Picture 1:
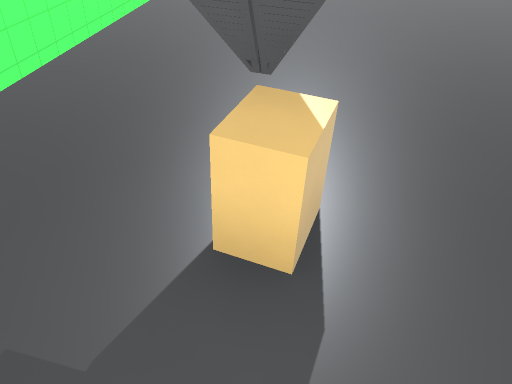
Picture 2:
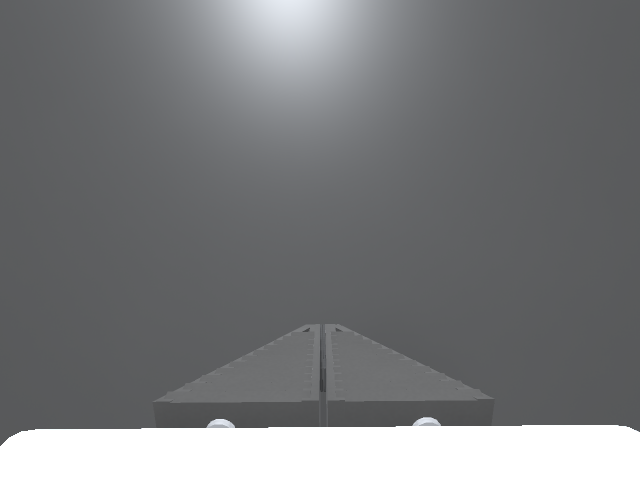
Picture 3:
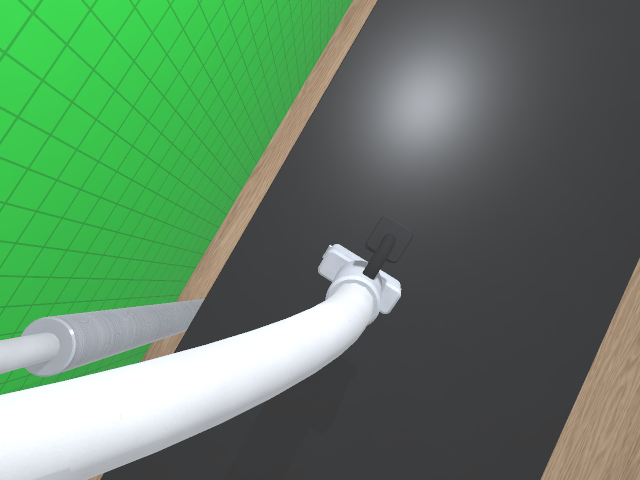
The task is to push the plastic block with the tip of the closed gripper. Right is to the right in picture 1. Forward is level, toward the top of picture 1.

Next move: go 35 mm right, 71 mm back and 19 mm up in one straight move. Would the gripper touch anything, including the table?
No
